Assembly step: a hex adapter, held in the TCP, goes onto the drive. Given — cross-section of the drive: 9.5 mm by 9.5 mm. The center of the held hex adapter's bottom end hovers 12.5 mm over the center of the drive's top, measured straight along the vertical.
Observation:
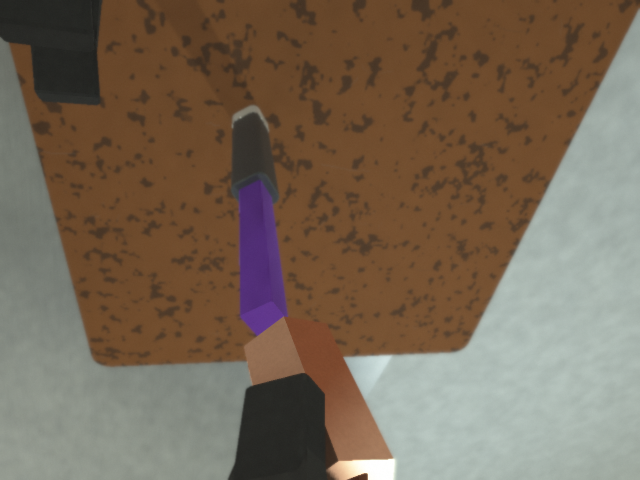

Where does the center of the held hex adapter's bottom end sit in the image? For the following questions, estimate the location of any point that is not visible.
(288, 350)

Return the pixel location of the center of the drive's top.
(264, 319)

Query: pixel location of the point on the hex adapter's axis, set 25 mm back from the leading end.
(322, 448)

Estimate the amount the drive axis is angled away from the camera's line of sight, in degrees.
46°

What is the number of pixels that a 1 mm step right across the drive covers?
3.9

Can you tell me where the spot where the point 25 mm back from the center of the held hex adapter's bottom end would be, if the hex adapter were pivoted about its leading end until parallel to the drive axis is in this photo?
(301, 458)

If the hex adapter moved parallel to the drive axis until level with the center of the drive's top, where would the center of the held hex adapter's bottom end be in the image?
(283, 311)

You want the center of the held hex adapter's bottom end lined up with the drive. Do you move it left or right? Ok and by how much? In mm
left, 4.9 mm

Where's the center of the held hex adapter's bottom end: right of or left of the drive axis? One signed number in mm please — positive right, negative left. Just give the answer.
4.9

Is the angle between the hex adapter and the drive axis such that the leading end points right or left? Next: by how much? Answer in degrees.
left, 9°

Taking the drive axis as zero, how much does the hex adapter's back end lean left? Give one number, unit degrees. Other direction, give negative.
-9

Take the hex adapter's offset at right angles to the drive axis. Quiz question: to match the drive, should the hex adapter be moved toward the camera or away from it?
Away from it

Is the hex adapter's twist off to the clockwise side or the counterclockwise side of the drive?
clockwise

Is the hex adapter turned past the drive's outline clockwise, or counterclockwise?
clockwise

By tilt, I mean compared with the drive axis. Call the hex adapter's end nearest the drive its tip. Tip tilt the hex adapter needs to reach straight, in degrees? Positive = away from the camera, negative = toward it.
-4°

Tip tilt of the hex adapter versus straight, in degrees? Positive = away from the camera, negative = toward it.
+4°
